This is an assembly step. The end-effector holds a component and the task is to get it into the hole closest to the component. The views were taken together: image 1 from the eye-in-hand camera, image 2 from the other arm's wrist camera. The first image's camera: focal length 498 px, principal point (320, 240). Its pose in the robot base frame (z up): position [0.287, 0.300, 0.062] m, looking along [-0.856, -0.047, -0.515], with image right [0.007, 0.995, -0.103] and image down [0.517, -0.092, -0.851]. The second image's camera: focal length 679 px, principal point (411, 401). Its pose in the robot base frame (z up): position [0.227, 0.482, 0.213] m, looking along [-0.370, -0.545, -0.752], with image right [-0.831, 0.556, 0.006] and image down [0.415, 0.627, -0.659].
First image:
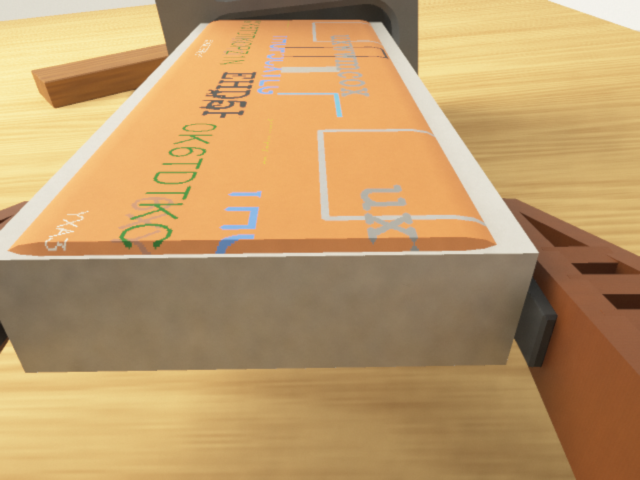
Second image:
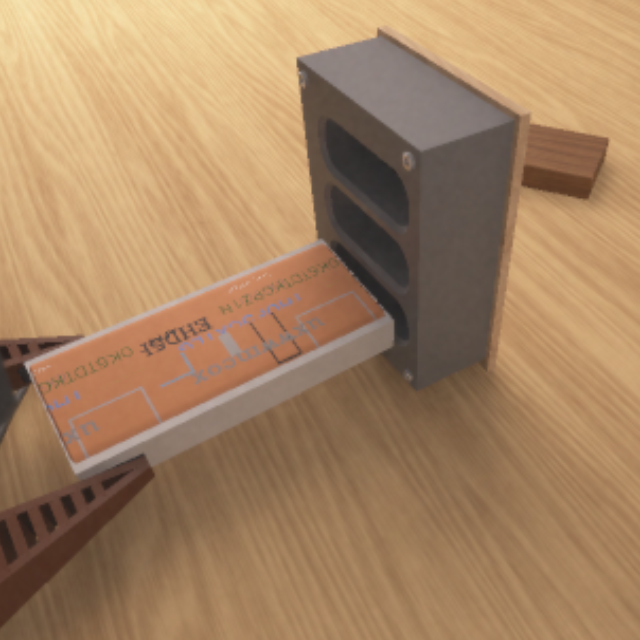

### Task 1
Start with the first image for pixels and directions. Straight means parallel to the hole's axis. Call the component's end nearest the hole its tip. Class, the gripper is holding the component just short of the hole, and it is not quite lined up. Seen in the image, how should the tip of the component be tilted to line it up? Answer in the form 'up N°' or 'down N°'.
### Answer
down 2.1°
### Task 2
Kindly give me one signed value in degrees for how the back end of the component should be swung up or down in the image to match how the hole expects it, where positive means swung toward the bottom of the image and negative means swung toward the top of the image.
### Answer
-2.1°
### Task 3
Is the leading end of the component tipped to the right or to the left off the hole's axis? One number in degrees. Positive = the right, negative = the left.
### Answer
-0.8
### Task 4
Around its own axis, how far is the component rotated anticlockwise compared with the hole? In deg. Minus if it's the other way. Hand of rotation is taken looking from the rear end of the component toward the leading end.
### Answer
-5.9
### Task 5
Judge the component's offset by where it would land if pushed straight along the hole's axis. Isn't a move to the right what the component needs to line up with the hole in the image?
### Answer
Yes
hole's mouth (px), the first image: (301, 46)
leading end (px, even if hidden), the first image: (290, 49)
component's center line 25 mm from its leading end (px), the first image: (288, 71)
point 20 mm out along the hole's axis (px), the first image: (299, 59)
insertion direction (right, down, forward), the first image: [-0.01, -0.52, 0.86]
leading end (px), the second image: (356, 290)
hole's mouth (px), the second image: (367, 291)
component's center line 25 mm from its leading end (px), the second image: (302, 314)
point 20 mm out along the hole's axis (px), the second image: (324, 309)
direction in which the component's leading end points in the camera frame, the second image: [0.82, -0.45, 0.35]
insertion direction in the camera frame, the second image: [0.83, -0.41, 0.37]
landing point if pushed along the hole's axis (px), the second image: (363, 287)
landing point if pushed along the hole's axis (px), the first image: (291, 48)
